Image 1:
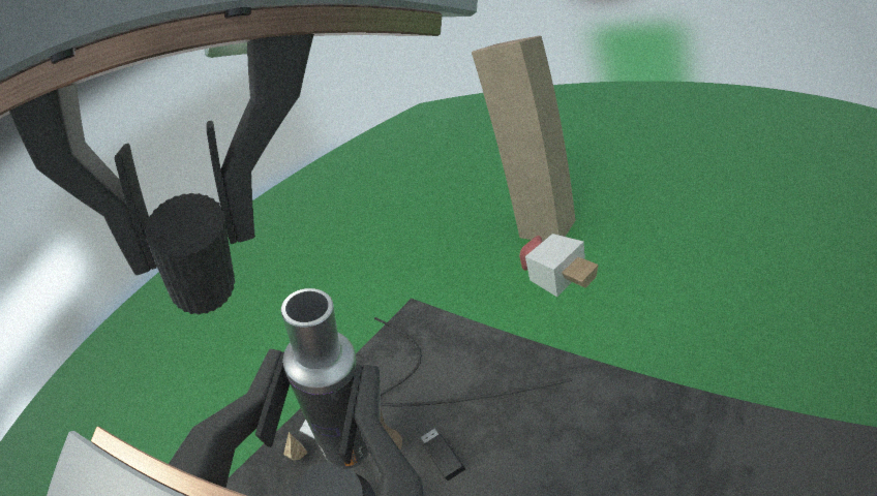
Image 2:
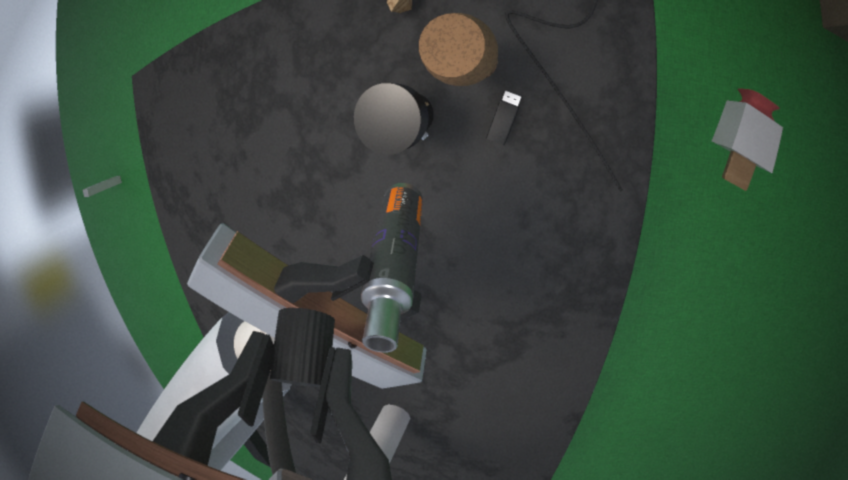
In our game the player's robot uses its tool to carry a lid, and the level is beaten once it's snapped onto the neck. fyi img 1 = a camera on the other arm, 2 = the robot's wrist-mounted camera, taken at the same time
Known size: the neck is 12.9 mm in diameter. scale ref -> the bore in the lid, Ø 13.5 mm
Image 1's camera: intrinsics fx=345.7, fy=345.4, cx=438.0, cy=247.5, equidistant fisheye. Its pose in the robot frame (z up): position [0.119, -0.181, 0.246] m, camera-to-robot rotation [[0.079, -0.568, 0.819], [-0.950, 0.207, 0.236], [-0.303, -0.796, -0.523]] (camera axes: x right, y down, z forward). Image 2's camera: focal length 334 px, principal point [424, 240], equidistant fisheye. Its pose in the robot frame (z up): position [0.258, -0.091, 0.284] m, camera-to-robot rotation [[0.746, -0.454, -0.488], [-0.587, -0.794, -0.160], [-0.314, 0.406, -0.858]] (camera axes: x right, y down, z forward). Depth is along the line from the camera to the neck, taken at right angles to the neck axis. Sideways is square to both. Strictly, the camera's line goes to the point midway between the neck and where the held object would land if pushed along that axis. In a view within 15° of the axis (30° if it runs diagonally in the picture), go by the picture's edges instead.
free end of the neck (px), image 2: [379, 344]
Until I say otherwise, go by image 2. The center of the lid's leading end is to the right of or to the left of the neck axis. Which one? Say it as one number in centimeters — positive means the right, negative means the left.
-2.66
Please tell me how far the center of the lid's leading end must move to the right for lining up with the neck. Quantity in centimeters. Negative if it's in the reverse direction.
2.66
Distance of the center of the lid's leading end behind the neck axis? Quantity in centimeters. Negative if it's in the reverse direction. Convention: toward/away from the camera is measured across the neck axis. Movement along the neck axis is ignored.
-1.31
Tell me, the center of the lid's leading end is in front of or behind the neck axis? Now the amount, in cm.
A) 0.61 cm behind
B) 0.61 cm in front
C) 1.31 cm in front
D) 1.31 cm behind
C
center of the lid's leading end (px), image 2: [306, 316]
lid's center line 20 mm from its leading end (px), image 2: [300, 377]
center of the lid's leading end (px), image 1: [201, 282]
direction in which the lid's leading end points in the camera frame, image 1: [-0.33, 0.65, 0.68]
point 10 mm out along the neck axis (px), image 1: [300, 273]
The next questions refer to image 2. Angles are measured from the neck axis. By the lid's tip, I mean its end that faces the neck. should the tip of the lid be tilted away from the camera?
yes
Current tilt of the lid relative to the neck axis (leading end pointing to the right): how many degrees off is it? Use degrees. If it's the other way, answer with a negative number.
-8
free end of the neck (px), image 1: [306, 306]
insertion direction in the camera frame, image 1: [-0.10, 0.81, 0.57]
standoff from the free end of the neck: 0.32 cm
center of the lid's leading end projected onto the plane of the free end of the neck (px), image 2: [309, 308]
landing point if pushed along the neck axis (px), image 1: [205, 292]
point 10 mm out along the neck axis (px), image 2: [376, 369]
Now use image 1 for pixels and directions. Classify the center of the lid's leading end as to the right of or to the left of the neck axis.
left
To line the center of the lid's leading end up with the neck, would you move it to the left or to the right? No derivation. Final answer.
right
